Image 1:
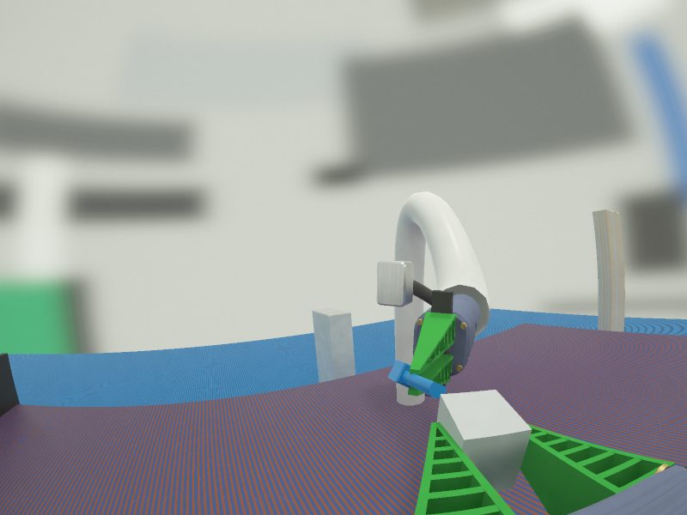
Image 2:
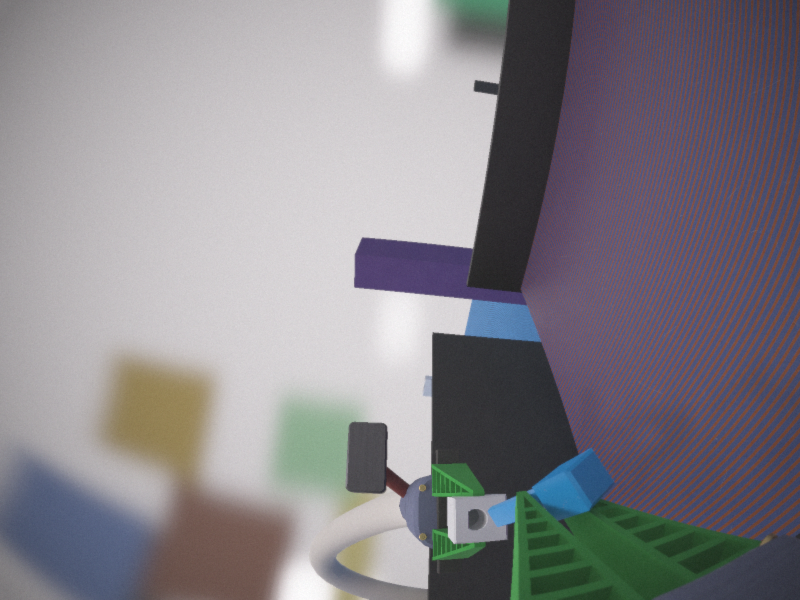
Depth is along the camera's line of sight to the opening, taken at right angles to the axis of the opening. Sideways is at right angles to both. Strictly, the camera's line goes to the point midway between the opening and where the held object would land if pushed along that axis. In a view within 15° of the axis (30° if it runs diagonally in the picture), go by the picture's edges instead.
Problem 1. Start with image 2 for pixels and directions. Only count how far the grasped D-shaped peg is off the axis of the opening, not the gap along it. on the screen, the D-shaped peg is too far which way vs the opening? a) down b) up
b
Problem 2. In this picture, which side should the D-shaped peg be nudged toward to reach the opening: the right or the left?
It should be nudged toward the left.
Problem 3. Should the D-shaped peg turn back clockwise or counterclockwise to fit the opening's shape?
clockwise
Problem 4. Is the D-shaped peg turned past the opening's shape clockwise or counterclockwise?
counterclockwise
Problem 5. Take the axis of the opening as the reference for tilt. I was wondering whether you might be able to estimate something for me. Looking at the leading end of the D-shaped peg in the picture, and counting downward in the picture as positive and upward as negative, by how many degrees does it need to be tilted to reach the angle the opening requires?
-11°
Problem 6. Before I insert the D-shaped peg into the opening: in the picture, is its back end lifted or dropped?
Lifted
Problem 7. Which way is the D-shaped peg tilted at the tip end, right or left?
Left
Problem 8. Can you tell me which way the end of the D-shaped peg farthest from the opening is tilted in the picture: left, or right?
Right
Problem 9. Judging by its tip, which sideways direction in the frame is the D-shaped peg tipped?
Left
